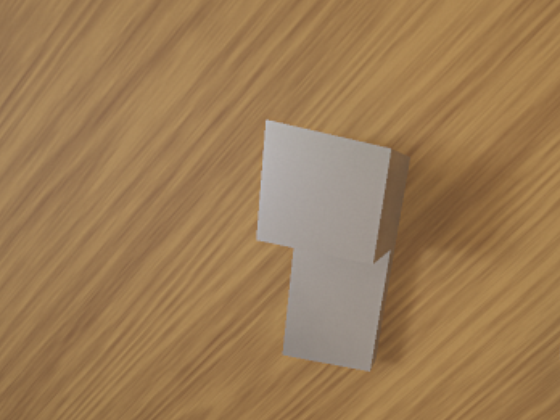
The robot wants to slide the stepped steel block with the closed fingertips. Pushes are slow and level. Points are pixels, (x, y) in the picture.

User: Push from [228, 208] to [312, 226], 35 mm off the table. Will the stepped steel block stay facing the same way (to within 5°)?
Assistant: Yes.
